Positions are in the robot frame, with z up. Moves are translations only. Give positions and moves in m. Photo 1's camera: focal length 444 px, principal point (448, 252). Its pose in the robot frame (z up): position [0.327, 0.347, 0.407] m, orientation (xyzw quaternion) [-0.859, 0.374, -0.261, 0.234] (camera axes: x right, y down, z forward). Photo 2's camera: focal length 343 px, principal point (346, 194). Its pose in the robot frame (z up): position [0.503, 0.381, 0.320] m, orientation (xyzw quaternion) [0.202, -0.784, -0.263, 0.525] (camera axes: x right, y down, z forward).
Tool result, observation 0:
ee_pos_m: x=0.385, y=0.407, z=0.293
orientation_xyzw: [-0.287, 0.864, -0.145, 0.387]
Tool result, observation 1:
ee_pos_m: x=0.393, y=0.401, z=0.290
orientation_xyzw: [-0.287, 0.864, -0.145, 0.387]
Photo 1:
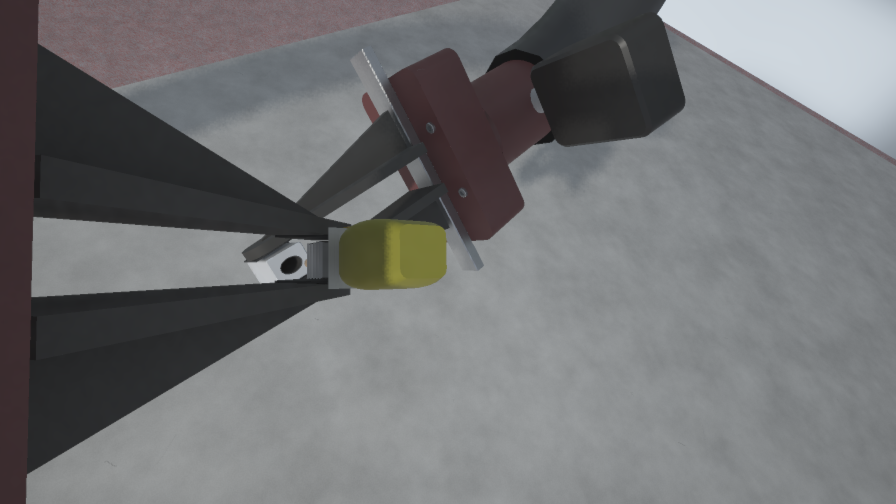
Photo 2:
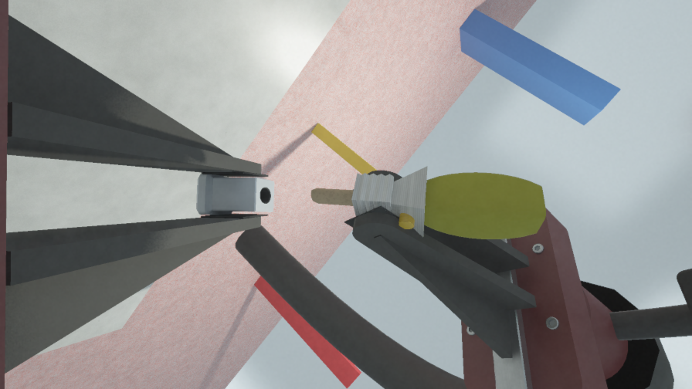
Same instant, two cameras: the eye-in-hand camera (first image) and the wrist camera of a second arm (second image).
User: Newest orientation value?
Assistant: [-0.287, 0.864, -0.145, 0.387]

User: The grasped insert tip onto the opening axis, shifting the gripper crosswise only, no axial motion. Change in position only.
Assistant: x=-0.002, y=0.000, z=0.000
